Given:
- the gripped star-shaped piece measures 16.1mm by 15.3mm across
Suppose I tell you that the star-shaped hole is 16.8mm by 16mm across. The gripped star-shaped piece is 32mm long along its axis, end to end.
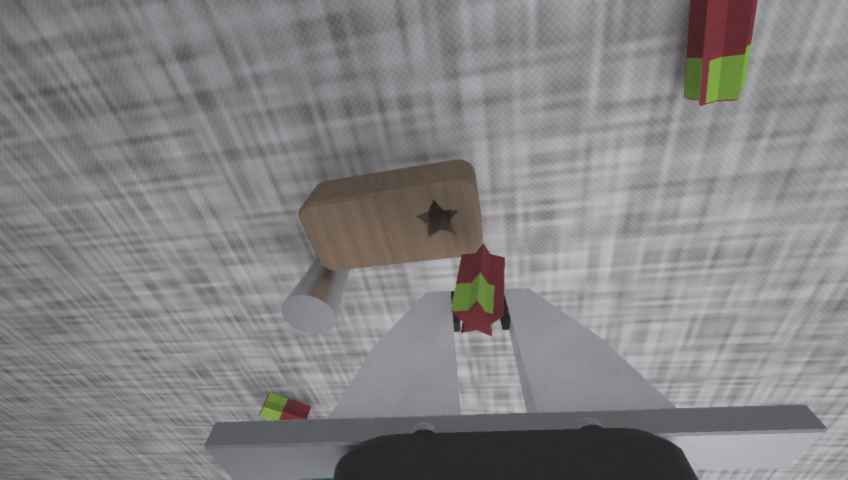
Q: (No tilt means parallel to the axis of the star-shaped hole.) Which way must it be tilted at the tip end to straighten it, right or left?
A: left
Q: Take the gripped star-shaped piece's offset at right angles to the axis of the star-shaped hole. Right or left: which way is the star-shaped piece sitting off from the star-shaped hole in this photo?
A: right
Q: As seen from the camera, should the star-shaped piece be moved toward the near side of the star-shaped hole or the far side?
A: near
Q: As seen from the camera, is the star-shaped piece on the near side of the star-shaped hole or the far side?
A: far
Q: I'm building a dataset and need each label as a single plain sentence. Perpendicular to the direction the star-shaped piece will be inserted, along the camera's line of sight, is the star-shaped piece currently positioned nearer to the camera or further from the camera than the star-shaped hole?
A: It is positioned further from the camera.
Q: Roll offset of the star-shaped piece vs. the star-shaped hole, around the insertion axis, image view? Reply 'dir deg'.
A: cw 8
